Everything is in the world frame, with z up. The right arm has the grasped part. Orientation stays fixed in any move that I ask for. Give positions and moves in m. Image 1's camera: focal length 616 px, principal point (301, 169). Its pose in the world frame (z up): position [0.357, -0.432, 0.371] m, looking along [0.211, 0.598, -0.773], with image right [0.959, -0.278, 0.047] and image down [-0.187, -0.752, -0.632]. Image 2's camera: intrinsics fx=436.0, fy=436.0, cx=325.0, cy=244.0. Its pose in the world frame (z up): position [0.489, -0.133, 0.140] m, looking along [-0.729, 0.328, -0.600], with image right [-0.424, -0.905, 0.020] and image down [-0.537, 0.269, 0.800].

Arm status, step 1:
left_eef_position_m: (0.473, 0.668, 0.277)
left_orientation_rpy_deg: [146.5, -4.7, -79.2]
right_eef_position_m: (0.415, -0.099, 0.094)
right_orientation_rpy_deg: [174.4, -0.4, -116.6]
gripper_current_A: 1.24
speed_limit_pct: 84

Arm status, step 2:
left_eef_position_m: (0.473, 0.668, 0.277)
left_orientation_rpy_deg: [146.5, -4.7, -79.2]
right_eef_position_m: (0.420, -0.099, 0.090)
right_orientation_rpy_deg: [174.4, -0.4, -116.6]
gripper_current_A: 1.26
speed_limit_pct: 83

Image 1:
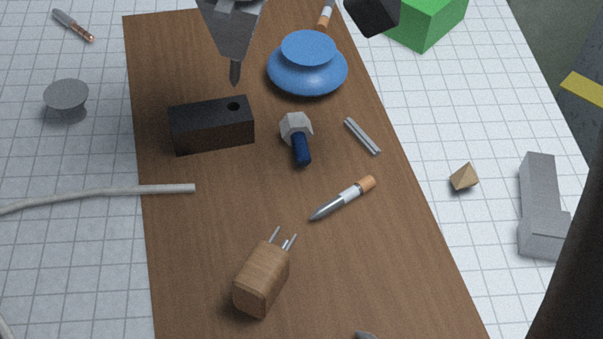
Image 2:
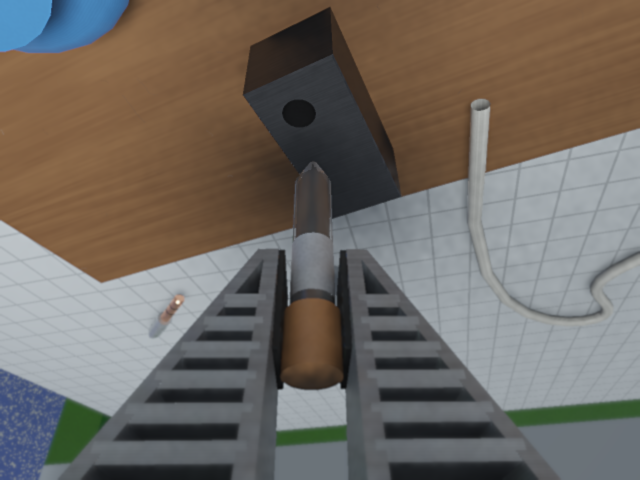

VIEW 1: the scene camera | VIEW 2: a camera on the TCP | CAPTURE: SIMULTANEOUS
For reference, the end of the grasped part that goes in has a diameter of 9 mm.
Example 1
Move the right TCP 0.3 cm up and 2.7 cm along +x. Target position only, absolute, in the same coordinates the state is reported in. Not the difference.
(0.447, -0.099, 0.093)
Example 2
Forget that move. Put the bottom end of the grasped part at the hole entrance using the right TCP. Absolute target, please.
(0.420, -0.094, 0.065)
